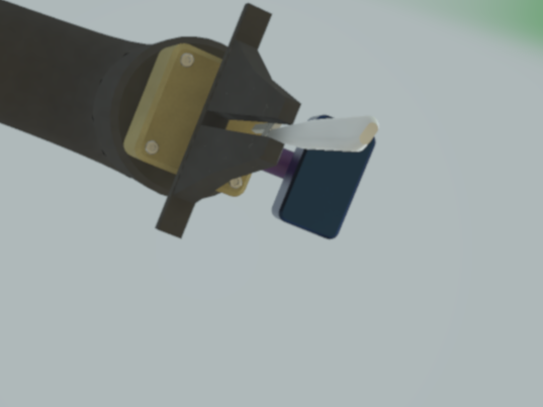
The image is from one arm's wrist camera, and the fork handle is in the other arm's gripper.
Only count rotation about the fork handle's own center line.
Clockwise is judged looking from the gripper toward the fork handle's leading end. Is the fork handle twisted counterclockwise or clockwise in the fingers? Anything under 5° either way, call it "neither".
Counterclockwise
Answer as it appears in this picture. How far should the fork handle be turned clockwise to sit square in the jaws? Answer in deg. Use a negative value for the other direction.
-14.5
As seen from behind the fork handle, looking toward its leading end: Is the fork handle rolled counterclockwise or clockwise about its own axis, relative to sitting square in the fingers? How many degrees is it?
Counterclockwise, 14.5°
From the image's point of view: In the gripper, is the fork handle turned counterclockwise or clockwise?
Clockwise
